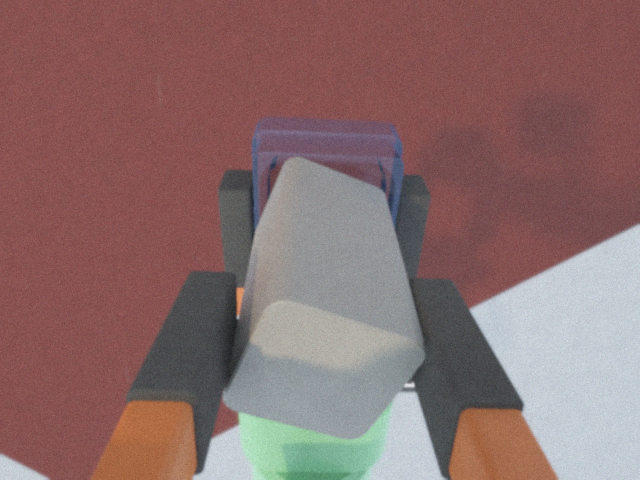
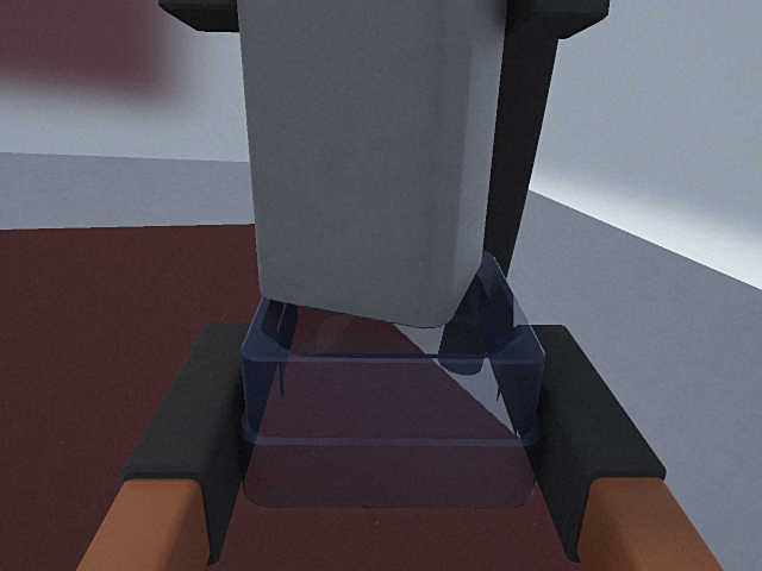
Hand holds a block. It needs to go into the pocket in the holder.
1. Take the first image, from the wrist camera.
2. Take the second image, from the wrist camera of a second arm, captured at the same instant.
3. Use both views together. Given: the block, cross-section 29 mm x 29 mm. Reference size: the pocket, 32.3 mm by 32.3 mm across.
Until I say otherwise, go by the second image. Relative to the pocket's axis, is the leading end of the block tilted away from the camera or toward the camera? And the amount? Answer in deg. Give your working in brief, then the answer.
If it were straight, the block would be seen about 66° from end-on
It's seen about 66° from end-on
Its rear end leans 66 - 66 = 0°
=> 0 deg
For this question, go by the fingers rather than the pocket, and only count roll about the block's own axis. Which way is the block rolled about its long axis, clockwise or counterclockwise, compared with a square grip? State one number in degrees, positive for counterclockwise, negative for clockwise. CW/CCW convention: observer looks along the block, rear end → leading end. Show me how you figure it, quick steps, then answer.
Across its leading end, its midline runs from (299, 262) to (465, 290)
Square in the fingers, that would run from (289, 274) to (466, 276)
So it's rolled about 21° clockwise
=> -21
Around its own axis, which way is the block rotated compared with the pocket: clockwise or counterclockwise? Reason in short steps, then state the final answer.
Across its leading end, its midline runs from (299, 262) to (465, 290)
Matched to the pocket, that would run from (289, 274) to (466, 276)
So it's rolled about 21° clockwise
=> clockwise
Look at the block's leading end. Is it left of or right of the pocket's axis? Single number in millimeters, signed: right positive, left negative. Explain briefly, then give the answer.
Leading end at (378, 275), pocket at (390, 292)
Gap along the axis ≈ 1.7 mm
Pushed straight in, it lands at (377, 285)
Its miss has a component of 12.3 px left
Scale that way ≈ 6.29 px/mm
Offset = 12.3 / 6.29 = 2.0 mm
=> -2.0
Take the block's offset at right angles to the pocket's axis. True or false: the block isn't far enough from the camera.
False
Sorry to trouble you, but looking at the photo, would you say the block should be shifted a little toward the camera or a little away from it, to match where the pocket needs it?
toward
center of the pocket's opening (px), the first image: (325, 221)
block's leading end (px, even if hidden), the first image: (318, 217)
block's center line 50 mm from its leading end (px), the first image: (320, 355)
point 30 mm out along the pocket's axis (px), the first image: (327, 289)
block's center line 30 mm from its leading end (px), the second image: (381, 75)
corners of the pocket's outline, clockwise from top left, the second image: (299, 253), (475, 255), (516, 346), (269, 343)
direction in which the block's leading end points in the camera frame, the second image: [-0.02, 0.91, 0.42]
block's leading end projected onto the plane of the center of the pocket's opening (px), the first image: (318, 213)
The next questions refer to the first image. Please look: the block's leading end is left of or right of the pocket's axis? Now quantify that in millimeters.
left, 1.7 mm
